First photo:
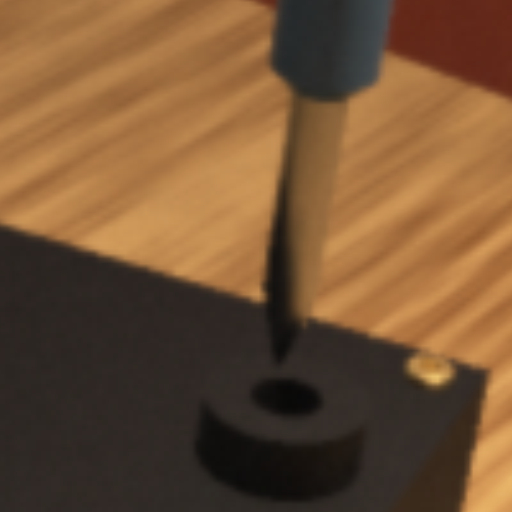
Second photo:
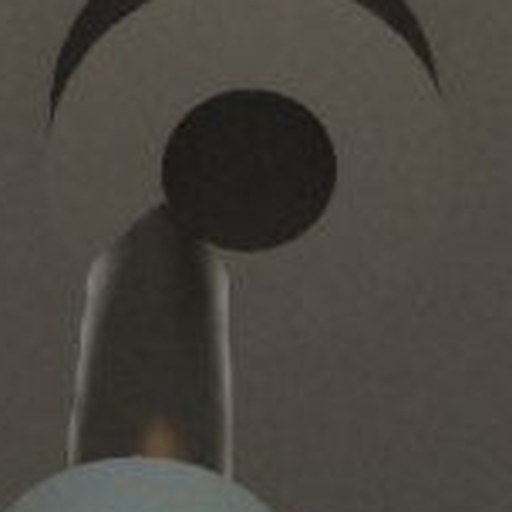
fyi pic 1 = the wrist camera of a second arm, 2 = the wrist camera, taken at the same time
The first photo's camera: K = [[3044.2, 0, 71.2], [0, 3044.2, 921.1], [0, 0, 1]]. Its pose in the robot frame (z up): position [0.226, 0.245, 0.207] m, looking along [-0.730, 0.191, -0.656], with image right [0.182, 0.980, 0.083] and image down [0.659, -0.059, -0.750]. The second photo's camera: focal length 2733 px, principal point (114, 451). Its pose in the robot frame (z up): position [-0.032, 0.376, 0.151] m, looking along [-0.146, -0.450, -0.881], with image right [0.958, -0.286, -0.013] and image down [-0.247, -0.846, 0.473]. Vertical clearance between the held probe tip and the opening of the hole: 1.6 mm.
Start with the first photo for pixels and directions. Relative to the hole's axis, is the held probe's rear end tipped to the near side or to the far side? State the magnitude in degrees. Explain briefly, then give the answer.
Tip at (278, 364)
30 mm back along its center line: (319, 99)
If it were straight, that would be at (316, 102)
The difference has a component of 3.4 px to the far side
At about 4.48 px/mm, that's 3.4 / 4.48 = 0.8 mm
Its rear end leans asin(0.8 / 30) = 2° that way, so its tip points to the near side
Answer: far side, 2°
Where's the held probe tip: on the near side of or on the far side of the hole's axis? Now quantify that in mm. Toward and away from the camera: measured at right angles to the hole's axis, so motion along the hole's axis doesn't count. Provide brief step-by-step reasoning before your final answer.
The first photo: tip at (278, 364), hole at (286, 397)
The second photo: tip at (162, 212), hole at (248, 171)
Let g be the gap along the axis, d the offset away from the first photo's camera, and s the offset to the right in the first photo
s ≈ -1.4 mm
In the first photo it looks 3.2 mm out along the axis: 0.86 g + 0.51 d = 3.2
In the second photo it looks -3.9 mm across the axis (right is positive): -0.99 d + 0.12 s = -3.9
Solving: g = 1.5 mm, d = 3.8 mm
Answer: far side, 3.8 mm
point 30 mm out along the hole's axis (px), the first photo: (325, 135)
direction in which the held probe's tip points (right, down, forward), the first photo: [-0.09, 0.77, 0.64]
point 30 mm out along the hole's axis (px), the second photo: (275, 508)
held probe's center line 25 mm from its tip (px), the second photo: (147, 486)
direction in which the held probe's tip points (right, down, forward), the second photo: [0.04, -0.47, 0.88]
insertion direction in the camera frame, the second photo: [0.01, -0.47, 0.88]
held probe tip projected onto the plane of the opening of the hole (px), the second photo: (162, 198)
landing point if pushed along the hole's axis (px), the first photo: (276, 377)
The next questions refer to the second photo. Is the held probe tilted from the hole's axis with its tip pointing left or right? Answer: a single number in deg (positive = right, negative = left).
1
